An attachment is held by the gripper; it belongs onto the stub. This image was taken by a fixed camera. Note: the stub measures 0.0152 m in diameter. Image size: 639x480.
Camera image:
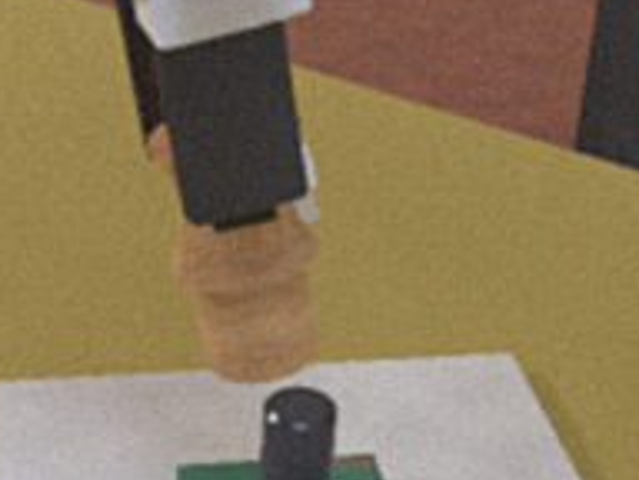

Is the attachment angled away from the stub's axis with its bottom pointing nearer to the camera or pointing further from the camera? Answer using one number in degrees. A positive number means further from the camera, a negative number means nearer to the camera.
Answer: -1
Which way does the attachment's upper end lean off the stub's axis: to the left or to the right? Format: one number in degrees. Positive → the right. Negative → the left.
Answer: -11
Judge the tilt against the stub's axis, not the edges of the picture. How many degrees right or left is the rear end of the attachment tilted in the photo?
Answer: 11° left.
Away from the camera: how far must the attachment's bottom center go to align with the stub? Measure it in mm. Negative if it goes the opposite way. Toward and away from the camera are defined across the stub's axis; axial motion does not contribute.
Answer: 2.8
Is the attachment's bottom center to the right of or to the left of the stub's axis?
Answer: left
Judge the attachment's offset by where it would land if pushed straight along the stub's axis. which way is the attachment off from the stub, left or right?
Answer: left
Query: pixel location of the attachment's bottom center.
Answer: (262, 353)
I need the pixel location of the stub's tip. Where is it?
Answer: (300, 404)
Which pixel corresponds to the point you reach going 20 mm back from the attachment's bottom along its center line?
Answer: (246, 264)
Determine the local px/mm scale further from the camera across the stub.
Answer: 2.9
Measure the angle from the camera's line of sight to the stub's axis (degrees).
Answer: 55
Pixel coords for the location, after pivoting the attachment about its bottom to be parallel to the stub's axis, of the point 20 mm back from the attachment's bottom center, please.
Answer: (267, 264)
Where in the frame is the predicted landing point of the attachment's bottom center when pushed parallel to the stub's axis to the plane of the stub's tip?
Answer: (259, 409)
